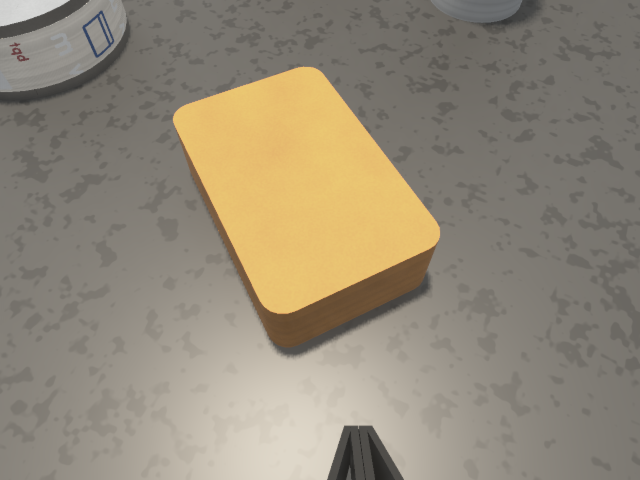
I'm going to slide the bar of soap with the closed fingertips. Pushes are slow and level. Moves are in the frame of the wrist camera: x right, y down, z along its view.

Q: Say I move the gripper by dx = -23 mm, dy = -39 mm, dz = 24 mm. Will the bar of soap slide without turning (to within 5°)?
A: No

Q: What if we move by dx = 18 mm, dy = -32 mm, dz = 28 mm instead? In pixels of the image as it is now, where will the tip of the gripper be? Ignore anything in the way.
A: (408, 301)
